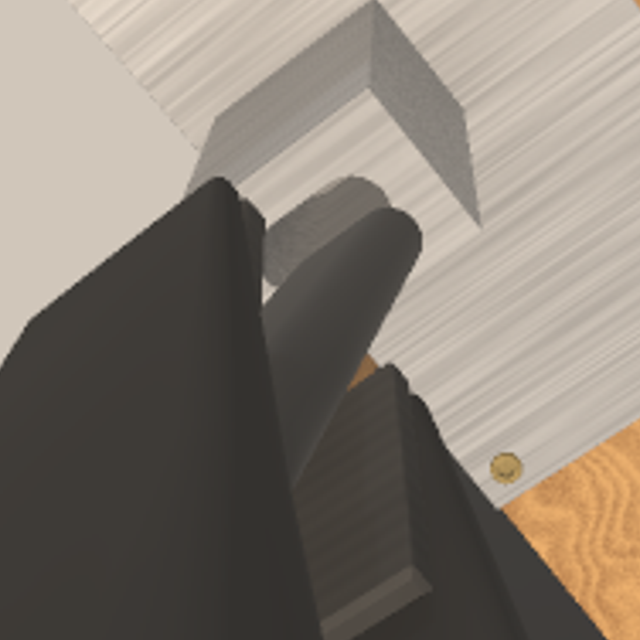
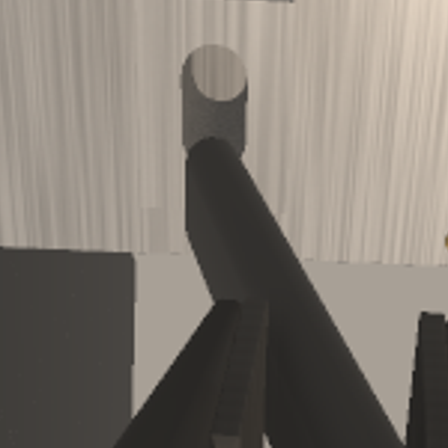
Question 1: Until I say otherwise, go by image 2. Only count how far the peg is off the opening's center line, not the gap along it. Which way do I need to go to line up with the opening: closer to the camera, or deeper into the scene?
Closer to the camera.
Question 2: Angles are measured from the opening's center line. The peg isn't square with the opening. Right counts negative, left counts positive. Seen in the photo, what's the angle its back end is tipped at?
-11°
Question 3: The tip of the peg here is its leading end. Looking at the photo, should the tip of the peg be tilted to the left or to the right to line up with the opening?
To the right.
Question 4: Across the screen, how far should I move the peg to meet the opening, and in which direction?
0.7 mm to the left
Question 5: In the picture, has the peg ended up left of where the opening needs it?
No
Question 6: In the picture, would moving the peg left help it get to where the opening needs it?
Yes
